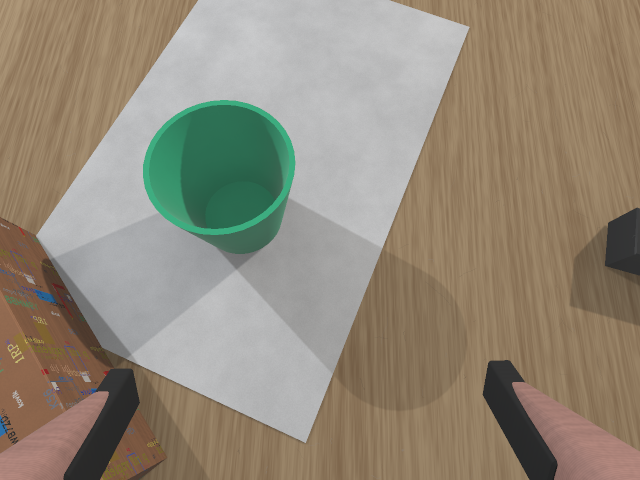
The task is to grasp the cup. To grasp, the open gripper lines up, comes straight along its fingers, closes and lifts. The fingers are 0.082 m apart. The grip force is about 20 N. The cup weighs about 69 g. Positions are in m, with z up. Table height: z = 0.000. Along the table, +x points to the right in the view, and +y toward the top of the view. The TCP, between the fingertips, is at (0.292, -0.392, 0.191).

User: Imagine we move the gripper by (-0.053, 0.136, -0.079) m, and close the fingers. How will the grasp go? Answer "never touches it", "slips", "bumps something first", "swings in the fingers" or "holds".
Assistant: never touches it

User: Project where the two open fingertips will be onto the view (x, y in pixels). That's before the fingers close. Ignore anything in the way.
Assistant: (132, 105) and (291, 104)
